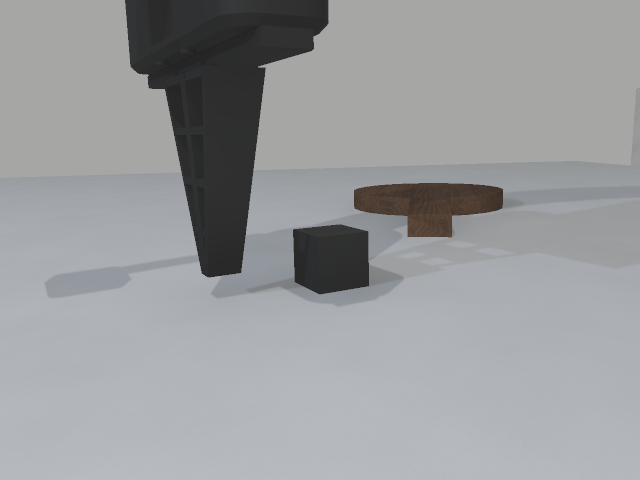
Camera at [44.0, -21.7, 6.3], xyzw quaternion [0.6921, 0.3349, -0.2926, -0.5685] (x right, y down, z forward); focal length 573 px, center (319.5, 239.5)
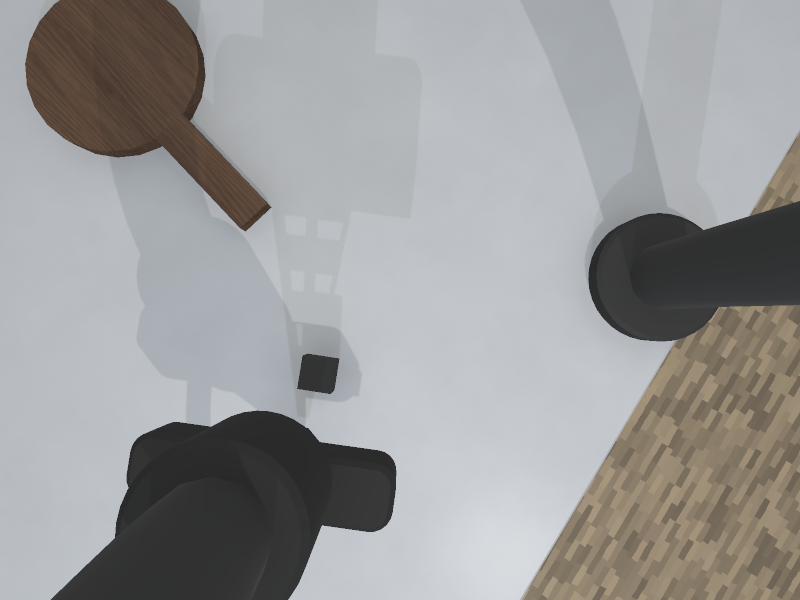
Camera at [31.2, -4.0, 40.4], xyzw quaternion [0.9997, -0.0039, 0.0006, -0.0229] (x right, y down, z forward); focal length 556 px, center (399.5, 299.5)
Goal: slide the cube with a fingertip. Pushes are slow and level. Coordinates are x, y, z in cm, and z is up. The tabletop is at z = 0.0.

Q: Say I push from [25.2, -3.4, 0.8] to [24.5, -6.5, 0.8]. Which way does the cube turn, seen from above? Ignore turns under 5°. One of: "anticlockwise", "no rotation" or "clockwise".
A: anticlockwise
